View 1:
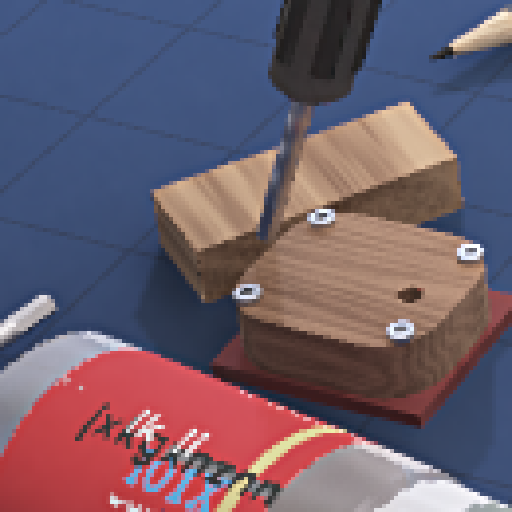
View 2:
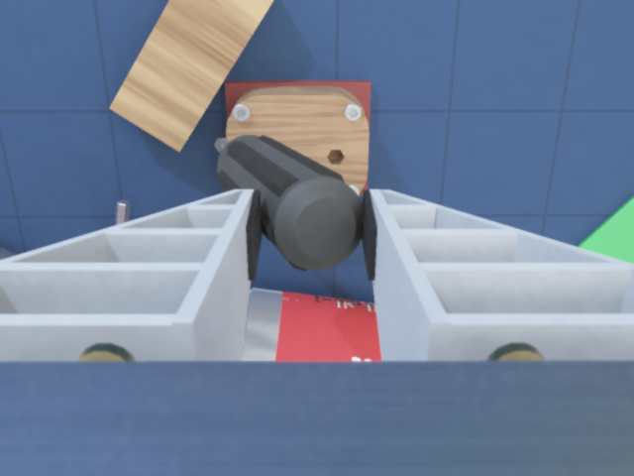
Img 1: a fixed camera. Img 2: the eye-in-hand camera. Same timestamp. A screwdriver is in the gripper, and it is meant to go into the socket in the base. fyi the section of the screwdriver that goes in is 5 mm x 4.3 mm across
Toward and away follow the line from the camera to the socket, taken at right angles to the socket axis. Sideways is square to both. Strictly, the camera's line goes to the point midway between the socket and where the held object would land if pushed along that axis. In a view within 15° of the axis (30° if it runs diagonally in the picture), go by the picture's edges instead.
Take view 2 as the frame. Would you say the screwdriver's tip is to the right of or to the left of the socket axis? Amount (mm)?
Left, 38 mm

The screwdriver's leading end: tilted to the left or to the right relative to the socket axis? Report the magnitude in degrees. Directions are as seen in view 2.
Left, 16°

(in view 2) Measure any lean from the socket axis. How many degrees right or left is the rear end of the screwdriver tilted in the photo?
16° right.

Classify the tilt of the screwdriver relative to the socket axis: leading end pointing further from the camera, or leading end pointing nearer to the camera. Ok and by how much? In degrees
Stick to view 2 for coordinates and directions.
Further, 11°
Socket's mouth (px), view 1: [410, 294]
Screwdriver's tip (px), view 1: [265, 236]
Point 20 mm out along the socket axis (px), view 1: [399, 219]
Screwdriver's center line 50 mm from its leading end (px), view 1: [317, 53]
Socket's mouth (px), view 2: [335, 157]
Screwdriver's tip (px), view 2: [221, 144]
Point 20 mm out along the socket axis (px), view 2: [338, 176]
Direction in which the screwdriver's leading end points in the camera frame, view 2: [-0.31, -0.27, 0.91]
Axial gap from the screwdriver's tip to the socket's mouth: 2 mm
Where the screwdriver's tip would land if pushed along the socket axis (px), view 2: [222, 143]
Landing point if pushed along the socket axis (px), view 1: [267, 243]

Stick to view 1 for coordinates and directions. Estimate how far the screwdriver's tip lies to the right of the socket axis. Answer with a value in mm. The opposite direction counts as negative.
-27
